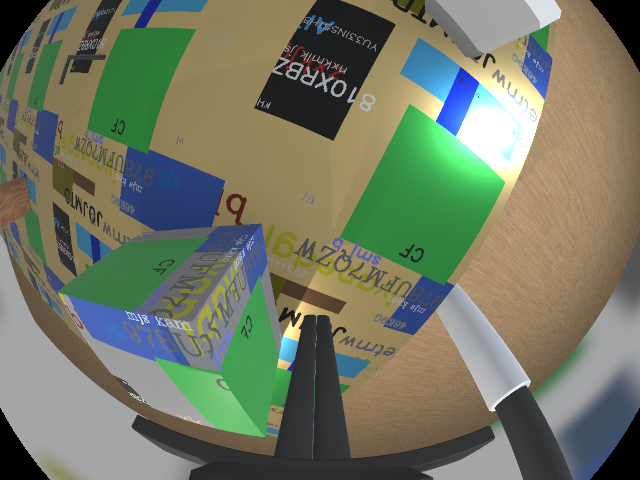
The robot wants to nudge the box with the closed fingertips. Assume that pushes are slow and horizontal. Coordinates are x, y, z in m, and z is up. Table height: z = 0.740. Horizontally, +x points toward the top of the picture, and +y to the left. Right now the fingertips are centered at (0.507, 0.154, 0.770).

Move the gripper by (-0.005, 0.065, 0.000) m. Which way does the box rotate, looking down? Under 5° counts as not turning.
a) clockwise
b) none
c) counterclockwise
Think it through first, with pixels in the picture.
The push goes from (316, 318) to (205, 317).
In the picture, it goes mostly left.
The center of mass is at (183, 327). Projected to the push's height, it's at (190, 316).
The push's line passes through the center of mass.
Pushing left, through the center of mass, slides it with almost no turn.
Answer: b

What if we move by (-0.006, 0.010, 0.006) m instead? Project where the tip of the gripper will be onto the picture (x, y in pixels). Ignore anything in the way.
(297, 334)

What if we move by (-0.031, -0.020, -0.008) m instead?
(349, 344)
